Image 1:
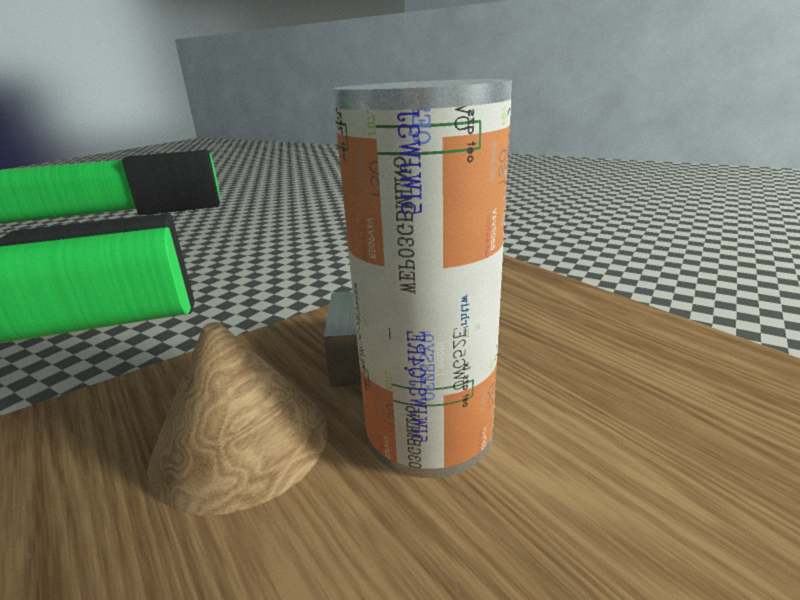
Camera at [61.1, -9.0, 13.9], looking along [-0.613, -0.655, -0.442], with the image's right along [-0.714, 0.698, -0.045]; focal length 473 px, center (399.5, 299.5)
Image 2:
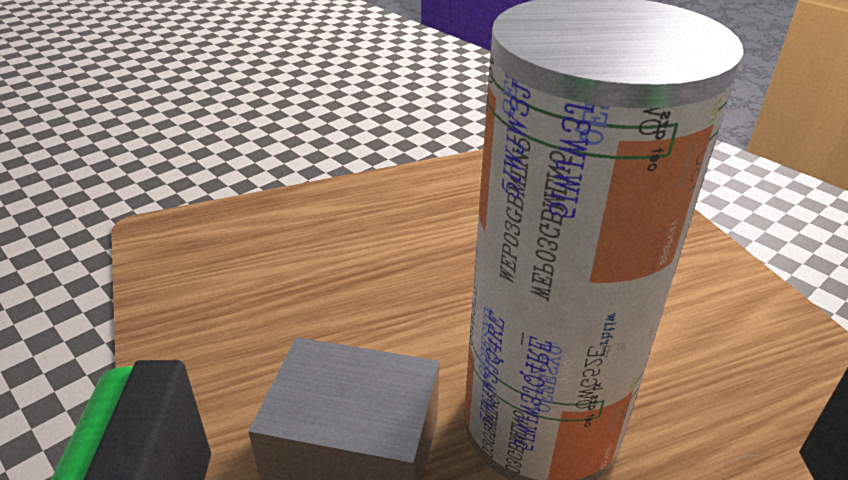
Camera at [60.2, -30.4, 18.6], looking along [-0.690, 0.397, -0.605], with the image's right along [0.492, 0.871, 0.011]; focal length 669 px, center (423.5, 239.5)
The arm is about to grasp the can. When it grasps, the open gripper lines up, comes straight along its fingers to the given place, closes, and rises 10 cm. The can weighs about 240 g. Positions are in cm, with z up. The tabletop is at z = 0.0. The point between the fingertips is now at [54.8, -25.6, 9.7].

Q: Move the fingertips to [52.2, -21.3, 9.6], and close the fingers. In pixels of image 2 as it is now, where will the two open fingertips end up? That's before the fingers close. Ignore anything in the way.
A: [368, 253] and [838, 253]

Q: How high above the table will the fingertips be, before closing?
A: 9.6 cm

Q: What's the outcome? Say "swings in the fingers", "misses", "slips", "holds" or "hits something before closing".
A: misses
